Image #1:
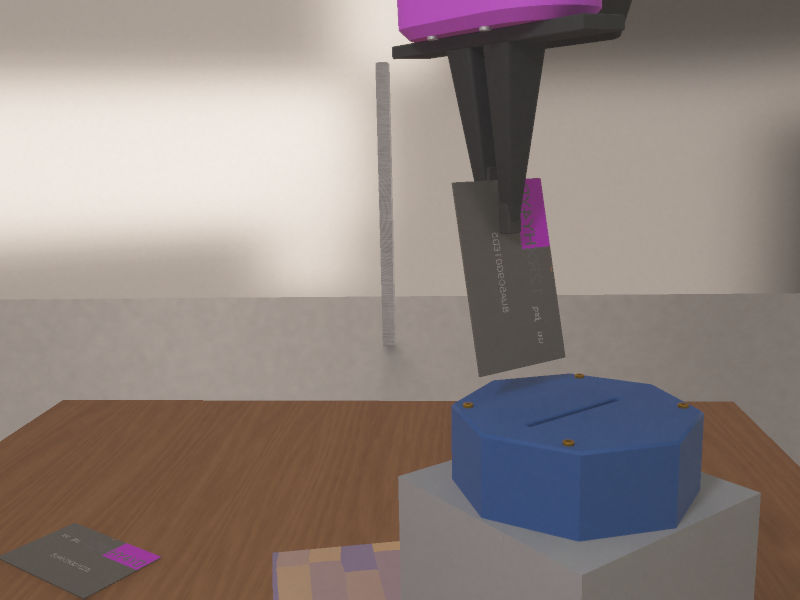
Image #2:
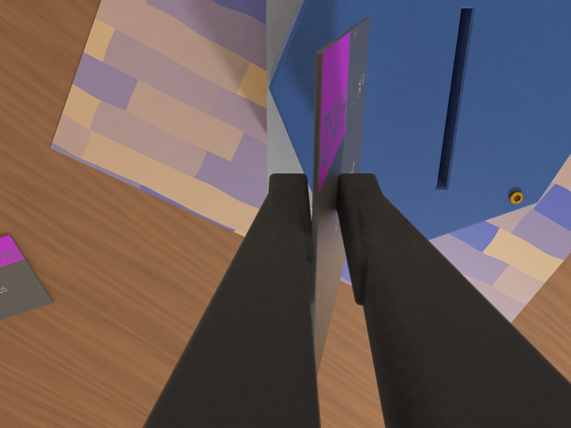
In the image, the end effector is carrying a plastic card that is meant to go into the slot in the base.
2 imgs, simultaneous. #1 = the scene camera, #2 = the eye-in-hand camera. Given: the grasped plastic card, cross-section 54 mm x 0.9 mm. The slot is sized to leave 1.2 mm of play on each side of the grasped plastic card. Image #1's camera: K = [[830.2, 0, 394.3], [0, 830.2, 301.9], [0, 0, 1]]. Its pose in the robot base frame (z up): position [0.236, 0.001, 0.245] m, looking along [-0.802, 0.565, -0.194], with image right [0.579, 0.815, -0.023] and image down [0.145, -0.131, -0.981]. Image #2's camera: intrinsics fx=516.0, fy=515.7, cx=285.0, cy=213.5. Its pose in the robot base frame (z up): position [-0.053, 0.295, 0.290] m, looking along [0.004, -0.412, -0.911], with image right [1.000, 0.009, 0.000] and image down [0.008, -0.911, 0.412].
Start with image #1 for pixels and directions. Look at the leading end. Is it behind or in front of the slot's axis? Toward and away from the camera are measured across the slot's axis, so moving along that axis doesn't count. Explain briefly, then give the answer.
Image #1: leading end at (523, 366), slot at (574, 411)
Image #2: leading end at (362, 115), slot at (453, 104)
Let g be the gap along the axis, d the offset away from image #1's camera, and s the offset to the right in image #1
s ≈ -22.3 mm
In image #1 it looks 19.1 mm out along the axis: 0.95 g + 0.32 d + 0.01 s = 19.1
In image #2 it looks -18.7 mm out along the axis: 0.37 g - 0.91 d + 0.2 s = -18.7
Solving: g = 13.3 mm, d = 21.0 mm
=> behind

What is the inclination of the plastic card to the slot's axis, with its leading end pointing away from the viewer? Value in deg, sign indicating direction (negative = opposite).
-9

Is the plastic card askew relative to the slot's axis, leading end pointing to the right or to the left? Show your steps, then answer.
Leading end at (523, 366)
50 mm back along its center line: (508, 258)
If it were straight, that would be at (524, 258)
The difference has a component of 16.7 px to the left
At about 2.24 px/mm, that's 16.7 / 2.24 = 7.5 mm
Its back end leans asin(7.5 / 50) = 9° that way, so its leading end points to the right
=> right
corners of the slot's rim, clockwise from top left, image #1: (524, 424), (615, 397), (620, 399), (530, 426)
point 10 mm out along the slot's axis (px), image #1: (575, 389)
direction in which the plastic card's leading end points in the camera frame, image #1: [0.14, 0.99, 0.01]
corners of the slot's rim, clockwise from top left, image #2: (462, 8), (473, 8), (446, 188), (437, 187)
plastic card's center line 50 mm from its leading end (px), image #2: (342, 169)
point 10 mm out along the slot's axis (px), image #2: (463, 111)
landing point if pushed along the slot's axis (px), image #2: (356, 105)
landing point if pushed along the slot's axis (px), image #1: (523, 394)

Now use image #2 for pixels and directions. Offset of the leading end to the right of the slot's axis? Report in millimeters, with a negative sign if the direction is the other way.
-30.6

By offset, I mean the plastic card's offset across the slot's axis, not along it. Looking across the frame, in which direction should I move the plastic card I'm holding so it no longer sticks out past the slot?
To the right.
